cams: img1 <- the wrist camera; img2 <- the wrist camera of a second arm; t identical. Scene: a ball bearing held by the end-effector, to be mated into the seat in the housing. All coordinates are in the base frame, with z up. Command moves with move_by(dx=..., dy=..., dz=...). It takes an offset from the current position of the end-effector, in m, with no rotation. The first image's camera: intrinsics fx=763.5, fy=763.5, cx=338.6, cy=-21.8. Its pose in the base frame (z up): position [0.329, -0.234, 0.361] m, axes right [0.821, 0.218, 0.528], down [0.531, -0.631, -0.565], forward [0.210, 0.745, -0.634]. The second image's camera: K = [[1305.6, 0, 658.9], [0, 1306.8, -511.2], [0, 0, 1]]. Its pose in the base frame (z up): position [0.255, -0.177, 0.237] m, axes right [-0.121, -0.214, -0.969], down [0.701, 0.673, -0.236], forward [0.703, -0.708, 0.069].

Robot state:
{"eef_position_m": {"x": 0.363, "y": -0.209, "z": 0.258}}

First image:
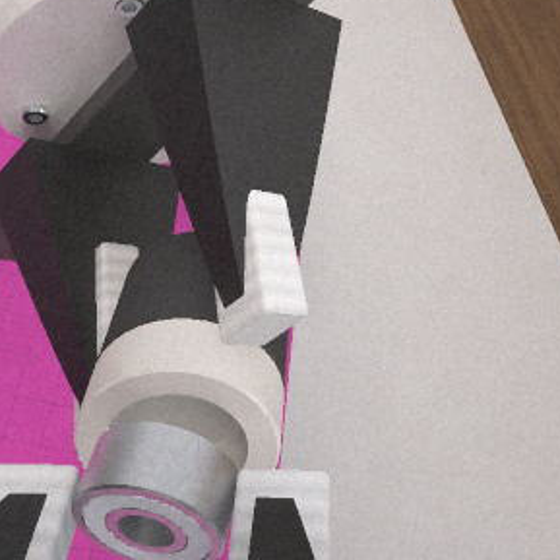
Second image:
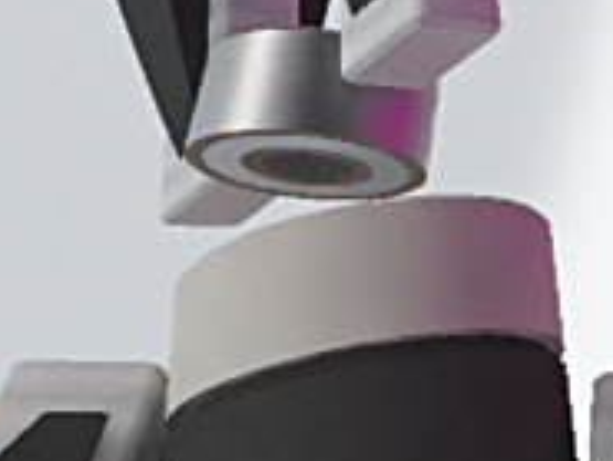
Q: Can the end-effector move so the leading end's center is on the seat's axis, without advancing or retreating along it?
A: move_by(dx=0.002, dy=-0.002, dz=-0.004)
